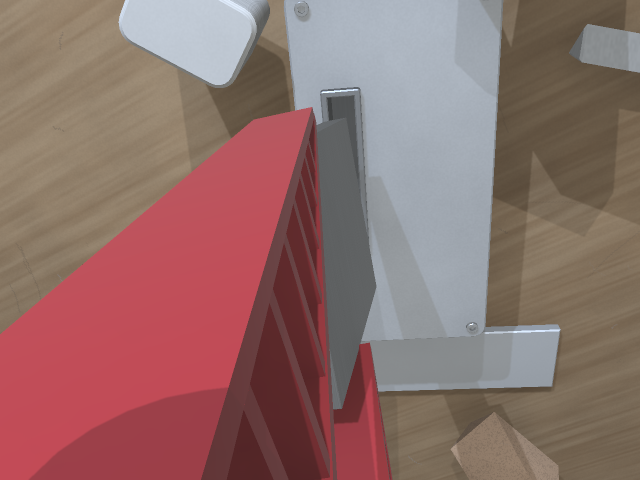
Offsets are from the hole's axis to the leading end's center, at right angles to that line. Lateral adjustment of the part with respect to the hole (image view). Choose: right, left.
Left
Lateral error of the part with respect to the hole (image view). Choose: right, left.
Right
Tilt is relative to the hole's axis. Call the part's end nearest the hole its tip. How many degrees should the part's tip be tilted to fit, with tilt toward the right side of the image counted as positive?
-8°
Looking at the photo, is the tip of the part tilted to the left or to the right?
To the right.
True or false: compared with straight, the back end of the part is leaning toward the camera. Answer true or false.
true
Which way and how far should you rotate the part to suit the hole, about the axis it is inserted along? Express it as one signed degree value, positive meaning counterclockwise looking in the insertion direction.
-8°
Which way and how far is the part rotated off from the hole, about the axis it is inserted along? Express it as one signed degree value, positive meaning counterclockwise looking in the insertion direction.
+8°
